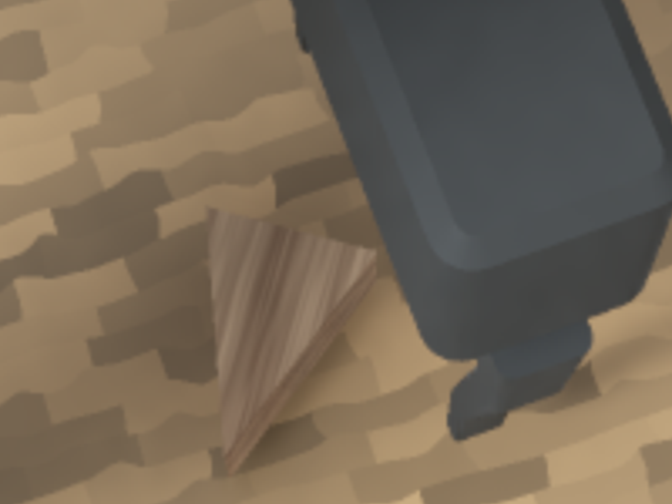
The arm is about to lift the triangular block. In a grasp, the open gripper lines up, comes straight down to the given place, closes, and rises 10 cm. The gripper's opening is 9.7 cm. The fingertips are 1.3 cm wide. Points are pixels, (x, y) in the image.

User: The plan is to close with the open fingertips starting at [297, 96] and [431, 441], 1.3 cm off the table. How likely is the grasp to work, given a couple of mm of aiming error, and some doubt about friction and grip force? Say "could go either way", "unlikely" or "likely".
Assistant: could go either way
